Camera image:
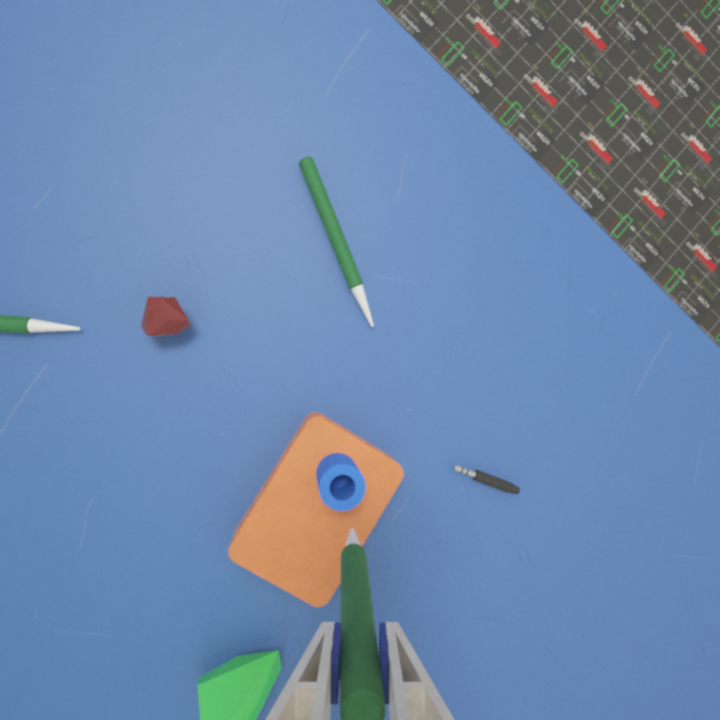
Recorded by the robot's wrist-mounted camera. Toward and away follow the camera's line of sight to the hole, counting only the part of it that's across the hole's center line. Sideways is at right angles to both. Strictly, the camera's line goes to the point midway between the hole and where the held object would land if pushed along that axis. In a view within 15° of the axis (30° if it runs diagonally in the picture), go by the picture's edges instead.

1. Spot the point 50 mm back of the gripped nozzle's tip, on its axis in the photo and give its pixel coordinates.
[355, 589]
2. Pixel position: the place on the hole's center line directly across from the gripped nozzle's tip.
[353, 514]
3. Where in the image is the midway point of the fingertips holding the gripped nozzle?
[360, 640]
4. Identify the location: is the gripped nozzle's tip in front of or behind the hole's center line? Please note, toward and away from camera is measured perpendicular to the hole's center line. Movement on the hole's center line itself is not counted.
Behind
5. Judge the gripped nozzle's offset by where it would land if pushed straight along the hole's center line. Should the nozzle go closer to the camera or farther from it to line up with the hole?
Closer
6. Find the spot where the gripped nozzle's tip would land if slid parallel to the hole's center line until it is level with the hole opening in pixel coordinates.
[341, 501]
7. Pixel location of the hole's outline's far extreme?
[347, 499]
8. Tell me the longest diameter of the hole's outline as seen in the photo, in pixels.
27 px
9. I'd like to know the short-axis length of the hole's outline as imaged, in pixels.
25 px
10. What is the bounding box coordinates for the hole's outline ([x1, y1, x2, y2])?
[329, 474, 355, 500]
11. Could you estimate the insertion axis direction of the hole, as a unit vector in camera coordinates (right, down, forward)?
[-0.14, 0.00, 0.99]
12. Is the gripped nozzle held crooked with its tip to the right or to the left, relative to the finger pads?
Left
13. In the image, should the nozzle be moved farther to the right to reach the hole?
Yes
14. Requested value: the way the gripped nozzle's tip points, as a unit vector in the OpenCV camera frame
[-0.04, -0.01, 1.00]
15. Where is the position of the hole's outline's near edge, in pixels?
[337, 475]
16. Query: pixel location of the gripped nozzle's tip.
[352, 530]
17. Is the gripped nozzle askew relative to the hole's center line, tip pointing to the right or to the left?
Right
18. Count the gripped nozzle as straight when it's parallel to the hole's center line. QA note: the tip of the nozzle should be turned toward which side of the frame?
Left
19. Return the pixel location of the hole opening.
[342, 487]
